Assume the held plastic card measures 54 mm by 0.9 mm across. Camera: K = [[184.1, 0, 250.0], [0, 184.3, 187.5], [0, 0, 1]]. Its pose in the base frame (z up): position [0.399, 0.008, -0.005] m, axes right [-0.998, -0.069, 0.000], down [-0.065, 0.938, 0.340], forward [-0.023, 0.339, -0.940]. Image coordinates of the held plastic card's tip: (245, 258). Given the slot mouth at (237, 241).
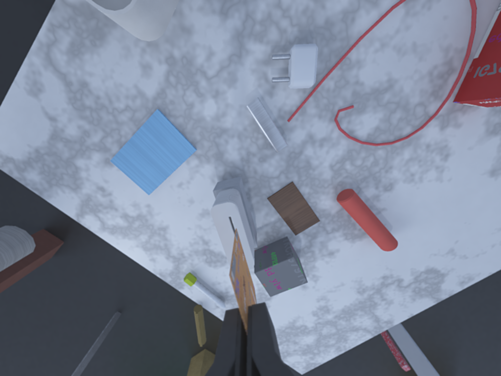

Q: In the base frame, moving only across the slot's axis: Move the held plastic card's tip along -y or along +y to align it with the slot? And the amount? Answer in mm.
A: 0.1 mm -y

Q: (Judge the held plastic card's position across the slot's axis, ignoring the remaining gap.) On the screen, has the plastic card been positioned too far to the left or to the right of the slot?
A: It has been positioned too far to the right.

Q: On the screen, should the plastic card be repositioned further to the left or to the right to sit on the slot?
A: It should be repositioned further to the left.

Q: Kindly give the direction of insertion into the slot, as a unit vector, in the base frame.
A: [0.00, 0.00, -1.00]

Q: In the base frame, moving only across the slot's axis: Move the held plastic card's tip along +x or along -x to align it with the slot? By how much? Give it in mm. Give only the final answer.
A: 8.1 mm +x

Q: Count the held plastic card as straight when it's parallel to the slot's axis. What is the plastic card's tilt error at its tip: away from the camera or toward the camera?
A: The tip is off by 20° away from the camera.

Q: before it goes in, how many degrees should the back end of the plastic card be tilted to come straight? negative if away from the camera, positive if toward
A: -20°

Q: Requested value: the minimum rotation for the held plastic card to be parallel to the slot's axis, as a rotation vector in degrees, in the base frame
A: [-20, 2, 0]

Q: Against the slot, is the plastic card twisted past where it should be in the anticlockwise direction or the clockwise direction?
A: anticlockwise

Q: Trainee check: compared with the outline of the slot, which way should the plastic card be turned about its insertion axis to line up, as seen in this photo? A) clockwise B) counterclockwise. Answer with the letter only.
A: A

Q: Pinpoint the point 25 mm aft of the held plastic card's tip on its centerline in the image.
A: (246, 271)

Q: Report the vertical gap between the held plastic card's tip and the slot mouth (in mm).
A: 23.2

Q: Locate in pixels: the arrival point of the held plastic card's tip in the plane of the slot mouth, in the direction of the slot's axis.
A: (245, 241)

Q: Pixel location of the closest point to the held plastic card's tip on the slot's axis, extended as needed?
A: (235, 257)

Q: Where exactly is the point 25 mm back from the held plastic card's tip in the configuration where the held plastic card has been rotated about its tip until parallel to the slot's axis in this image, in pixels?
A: (244, 282)
